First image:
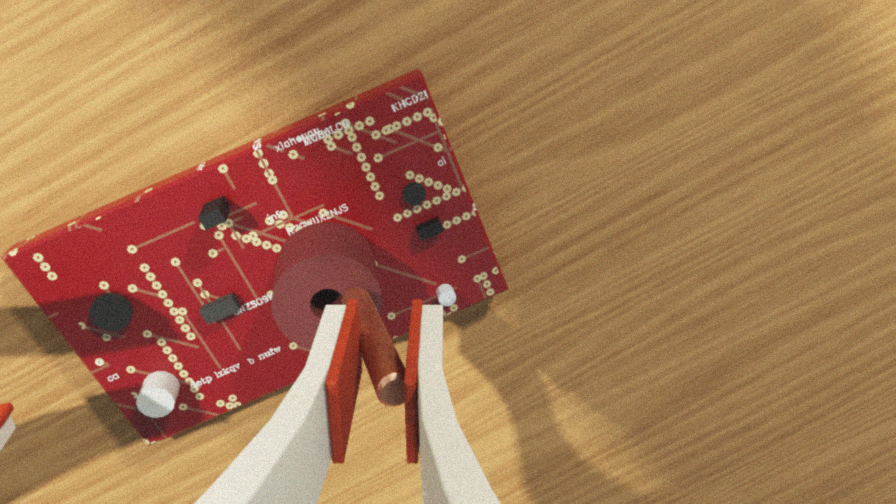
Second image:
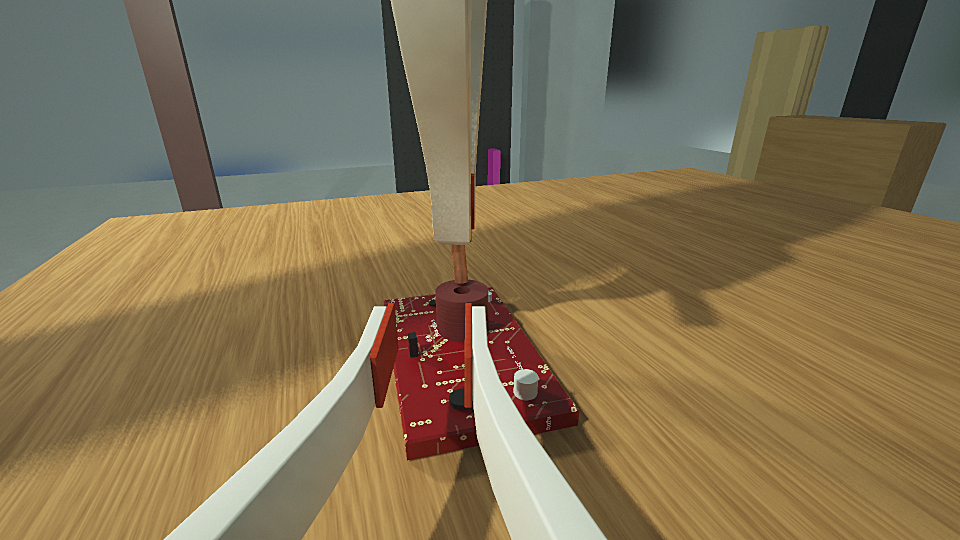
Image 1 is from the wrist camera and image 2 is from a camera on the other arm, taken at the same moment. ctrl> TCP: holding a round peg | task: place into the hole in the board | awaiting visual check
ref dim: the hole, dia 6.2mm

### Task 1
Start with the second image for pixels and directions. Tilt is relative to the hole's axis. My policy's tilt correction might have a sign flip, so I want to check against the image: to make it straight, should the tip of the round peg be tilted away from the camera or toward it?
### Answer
The tip should be tilted away from the camera.

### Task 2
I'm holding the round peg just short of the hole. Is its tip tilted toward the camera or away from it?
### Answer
Toward the camera.

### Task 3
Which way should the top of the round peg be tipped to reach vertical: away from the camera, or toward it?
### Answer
toward

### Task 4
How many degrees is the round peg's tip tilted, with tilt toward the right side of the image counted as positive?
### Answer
4°

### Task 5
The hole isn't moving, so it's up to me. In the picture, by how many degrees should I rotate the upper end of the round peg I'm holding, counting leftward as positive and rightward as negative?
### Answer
-4°

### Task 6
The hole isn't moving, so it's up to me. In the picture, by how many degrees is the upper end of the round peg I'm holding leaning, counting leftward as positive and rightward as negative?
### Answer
4°

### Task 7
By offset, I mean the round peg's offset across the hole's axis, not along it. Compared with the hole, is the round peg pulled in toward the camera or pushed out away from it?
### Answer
Pushed out

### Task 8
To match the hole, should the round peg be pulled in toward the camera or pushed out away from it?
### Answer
Pulled in
